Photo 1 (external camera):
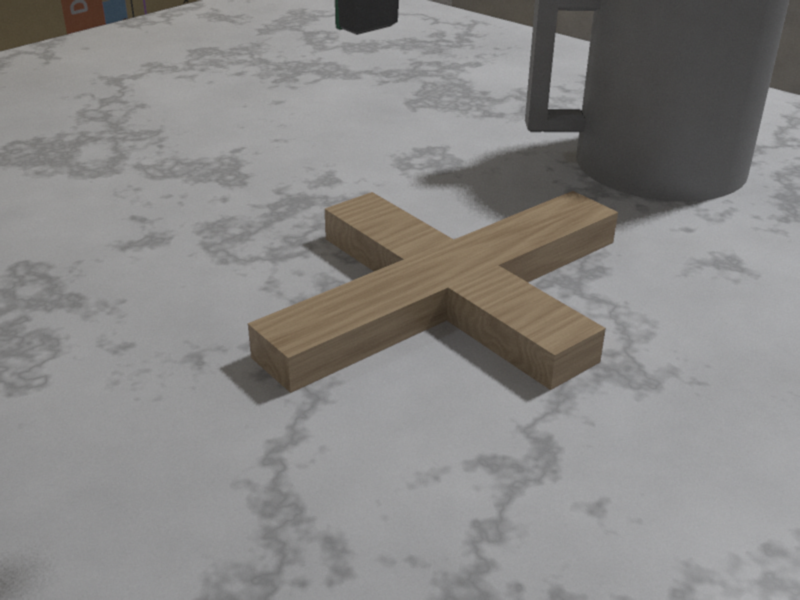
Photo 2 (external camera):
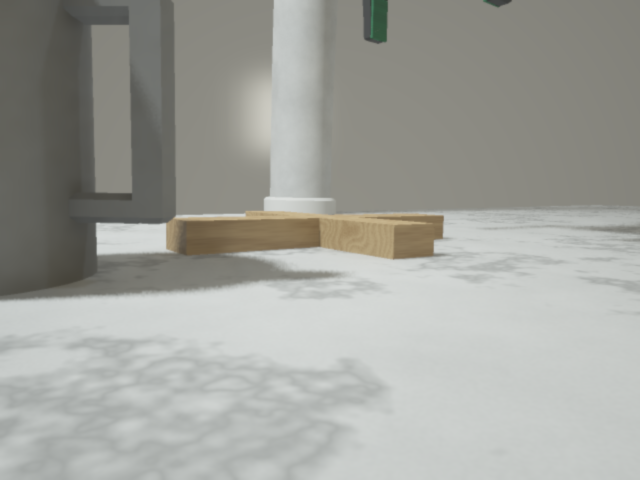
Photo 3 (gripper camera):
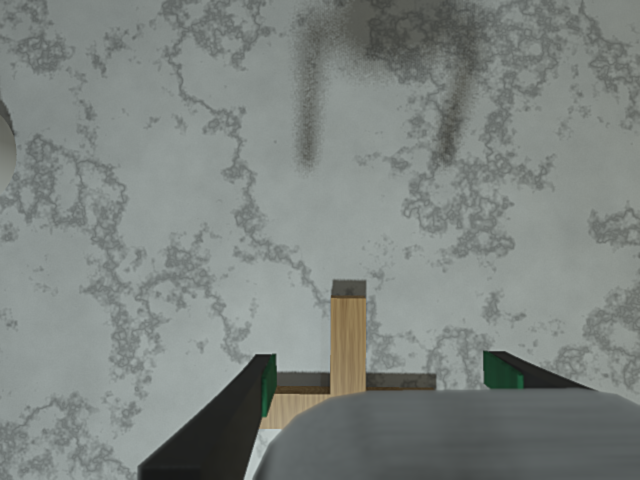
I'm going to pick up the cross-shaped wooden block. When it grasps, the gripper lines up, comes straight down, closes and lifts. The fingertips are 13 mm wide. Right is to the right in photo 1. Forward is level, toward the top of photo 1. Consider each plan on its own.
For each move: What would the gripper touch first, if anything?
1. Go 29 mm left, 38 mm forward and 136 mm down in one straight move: The cross-shaped wooden block
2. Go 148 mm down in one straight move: The table
